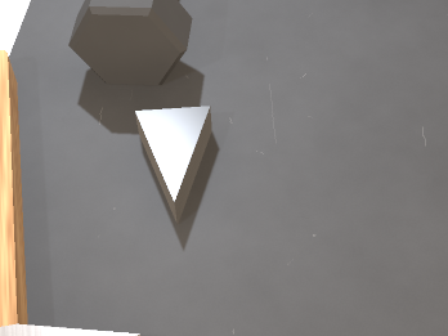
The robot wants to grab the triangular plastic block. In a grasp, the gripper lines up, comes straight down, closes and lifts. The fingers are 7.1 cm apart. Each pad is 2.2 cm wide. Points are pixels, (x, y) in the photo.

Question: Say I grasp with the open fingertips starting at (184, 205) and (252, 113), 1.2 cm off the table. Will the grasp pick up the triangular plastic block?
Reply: No.
